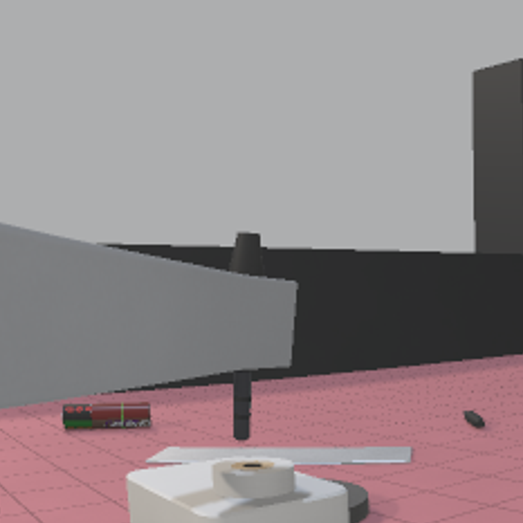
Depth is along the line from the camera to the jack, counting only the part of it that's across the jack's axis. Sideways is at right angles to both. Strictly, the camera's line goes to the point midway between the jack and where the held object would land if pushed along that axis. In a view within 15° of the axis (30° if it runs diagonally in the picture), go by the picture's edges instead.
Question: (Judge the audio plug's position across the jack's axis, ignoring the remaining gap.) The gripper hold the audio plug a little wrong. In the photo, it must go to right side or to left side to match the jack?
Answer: Right side
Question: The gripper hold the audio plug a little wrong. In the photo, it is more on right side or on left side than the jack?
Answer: Left side
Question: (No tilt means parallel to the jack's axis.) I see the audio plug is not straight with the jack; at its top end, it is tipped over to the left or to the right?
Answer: It is tipped to the right.
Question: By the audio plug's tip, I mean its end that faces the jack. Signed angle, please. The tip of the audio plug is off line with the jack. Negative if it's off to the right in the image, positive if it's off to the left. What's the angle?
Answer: 4°
